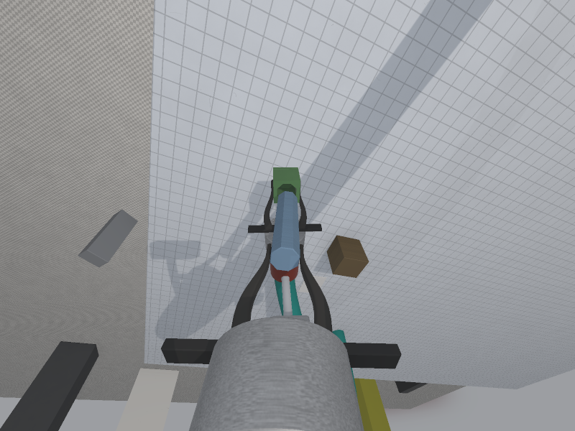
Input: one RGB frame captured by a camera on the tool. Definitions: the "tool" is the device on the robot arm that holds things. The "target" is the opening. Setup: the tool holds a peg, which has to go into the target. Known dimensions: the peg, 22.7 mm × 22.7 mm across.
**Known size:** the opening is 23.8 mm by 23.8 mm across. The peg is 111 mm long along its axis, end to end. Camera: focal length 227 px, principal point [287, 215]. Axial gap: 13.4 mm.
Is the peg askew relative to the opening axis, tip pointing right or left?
right

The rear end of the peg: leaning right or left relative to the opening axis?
left

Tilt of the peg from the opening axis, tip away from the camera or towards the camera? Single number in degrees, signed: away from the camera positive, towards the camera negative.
10

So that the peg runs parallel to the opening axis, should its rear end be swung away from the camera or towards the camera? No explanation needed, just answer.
away

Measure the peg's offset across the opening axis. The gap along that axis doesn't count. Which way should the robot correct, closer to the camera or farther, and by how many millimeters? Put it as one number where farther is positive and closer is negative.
-2.5 mm
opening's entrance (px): [286, 192]
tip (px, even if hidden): [287, 200]
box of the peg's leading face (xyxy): [278, 191, 296, 208]
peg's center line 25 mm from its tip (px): [286, 209]
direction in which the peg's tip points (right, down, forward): [0.02, -0.48, 0.88]
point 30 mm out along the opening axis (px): [288, 206]
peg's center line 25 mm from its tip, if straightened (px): [288, 212]
